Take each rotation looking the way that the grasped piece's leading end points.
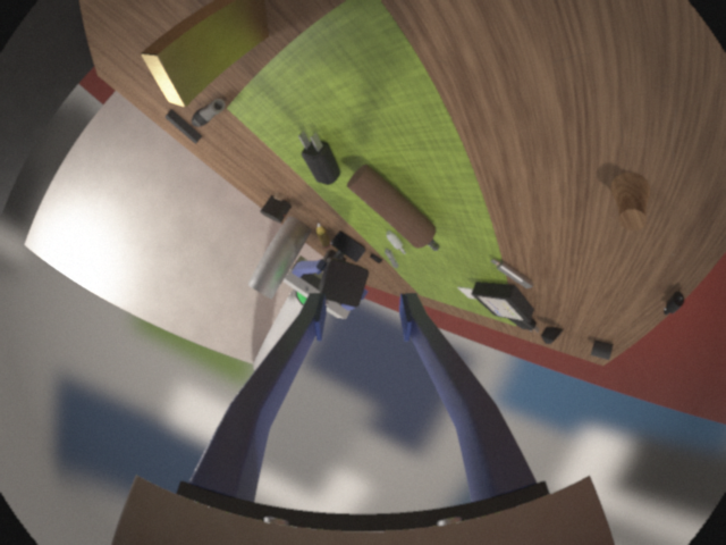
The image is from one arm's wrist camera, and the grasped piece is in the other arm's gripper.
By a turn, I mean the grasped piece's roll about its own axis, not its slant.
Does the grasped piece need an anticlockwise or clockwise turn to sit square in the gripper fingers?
Anticlockwise
